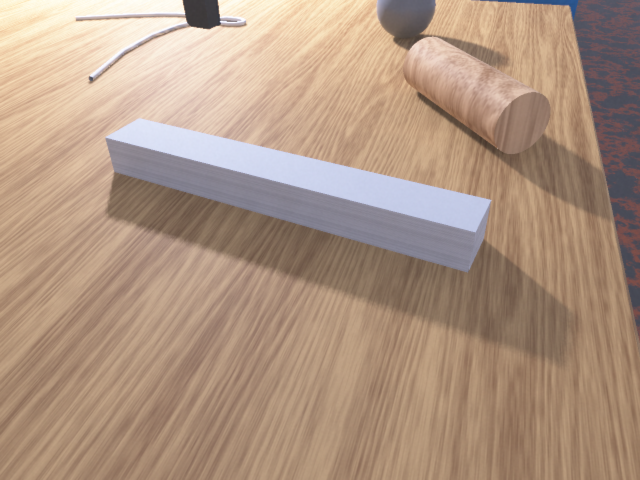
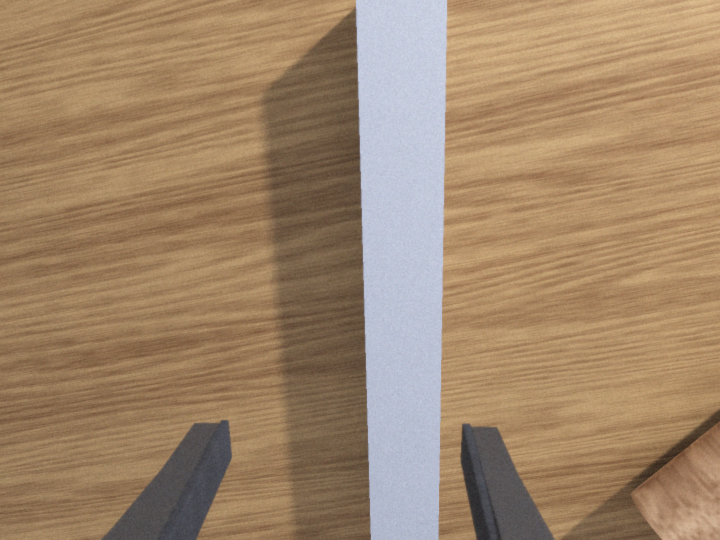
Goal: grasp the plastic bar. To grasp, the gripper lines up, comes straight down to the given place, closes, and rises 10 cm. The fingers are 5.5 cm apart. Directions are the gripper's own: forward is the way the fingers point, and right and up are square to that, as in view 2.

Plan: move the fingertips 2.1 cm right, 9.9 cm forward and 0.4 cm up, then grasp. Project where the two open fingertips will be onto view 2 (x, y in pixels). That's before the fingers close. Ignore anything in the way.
(345, 288) and (480, 288)

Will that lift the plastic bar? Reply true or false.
true
